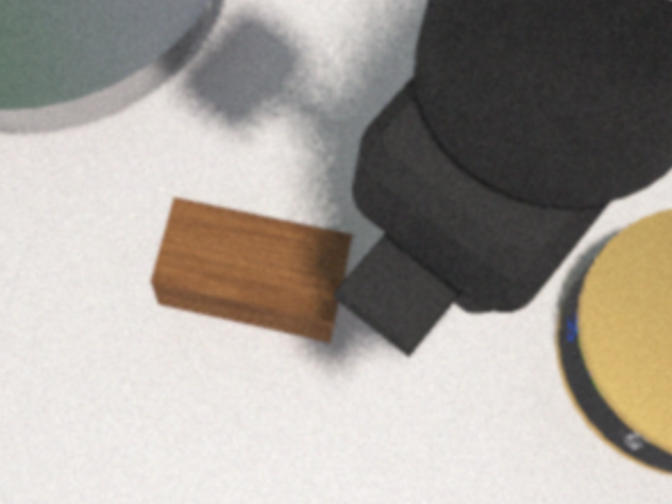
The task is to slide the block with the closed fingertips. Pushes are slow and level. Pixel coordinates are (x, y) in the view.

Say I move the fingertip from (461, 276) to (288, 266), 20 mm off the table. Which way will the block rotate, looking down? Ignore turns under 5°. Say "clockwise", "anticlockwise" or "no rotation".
no rotation
